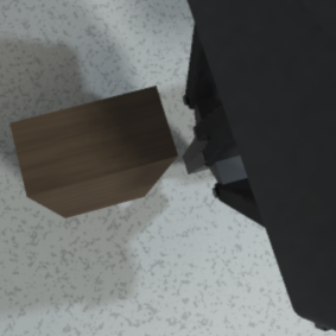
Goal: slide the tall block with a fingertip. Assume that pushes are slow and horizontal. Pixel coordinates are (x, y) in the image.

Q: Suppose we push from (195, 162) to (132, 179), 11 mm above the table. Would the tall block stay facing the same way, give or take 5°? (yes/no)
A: yes

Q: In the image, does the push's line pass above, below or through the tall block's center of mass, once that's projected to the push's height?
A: Through it

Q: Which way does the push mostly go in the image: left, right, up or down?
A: left
